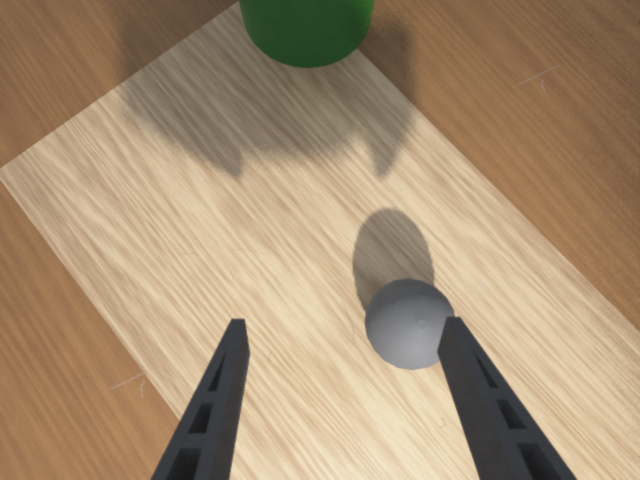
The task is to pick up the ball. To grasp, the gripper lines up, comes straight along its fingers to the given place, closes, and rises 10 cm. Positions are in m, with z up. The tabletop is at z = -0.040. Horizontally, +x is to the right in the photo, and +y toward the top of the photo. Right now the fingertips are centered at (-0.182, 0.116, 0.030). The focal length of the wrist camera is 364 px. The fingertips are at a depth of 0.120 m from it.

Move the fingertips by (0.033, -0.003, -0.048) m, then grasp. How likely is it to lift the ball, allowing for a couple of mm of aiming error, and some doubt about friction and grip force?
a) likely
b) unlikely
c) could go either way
a

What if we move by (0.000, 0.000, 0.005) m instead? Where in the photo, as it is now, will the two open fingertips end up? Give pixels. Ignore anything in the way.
(245, 337) and (446, 335)

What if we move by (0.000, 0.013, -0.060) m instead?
(270, 301) and (398, 300)

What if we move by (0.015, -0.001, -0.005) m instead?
(293, 339) and (479, 337)
